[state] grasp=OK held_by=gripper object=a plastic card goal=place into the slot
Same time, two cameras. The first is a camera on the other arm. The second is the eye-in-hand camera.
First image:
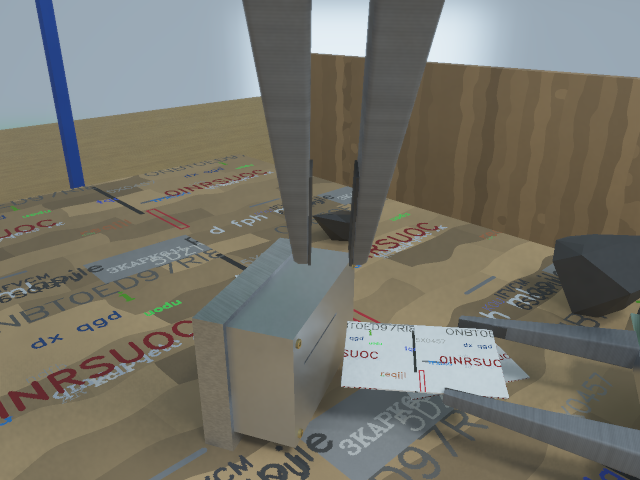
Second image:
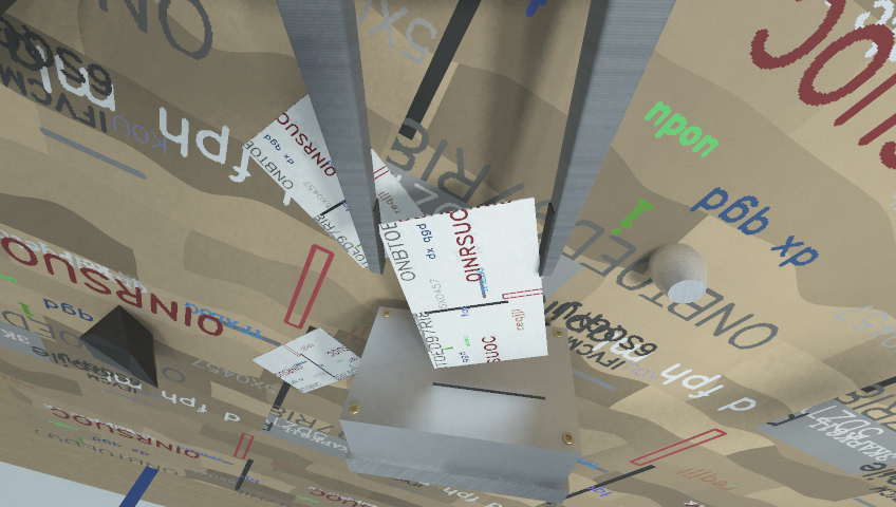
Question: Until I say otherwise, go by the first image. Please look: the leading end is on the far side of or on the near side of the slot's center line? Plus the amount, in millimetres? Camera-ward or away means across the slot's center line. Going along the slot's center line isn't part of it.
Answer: 4.9 mm to the far side
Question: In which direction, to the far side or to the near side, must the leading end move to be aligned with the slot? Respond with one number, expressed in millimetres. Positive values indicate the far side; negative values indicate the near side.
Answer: -4.9
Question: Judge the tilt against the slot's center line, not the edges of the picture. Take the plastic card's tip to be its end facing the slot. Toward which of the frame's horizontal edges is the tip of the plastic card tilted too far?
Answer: Toward the bottom edge
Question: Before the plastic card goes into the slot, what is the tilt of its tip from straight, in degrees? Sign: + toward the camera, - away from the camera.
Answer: +11°
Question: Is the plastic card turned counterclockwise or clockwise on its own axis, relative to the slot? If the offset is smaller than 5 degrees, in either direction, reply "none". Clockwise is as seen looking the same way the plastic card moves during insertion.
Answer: counterclockwise
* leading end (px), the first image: [344, 351]
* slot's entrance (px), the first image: [321, 336]
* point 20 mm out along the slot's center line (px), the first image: [355, 343]
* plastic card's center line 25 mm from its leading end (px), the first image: [388, 354]
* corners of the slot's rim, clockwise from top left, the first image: [335, 312], [335, 315], [304, 364], [304, 361]
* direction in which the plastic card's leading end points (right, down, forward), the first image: [-0.99, -0.04, 0.11]
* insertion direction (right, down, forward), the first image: [-0.94, -0.13, 0.32]
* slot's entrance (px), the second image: [488, 390]
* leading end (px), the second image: [490, 361]
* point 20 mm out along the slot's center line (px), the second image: [492, 367]
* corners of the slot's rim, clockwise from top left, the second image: [434, 382], [543, 396], [543, 399], [433, 385]
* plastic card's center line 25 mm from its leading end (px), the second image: [481, 327]
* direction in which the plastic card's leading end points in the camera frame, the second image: [0.21, 0.75, 0.62]
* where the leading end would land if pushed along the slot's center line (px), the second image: [487, 377]
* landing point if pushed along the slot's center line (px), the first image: [321, 347]
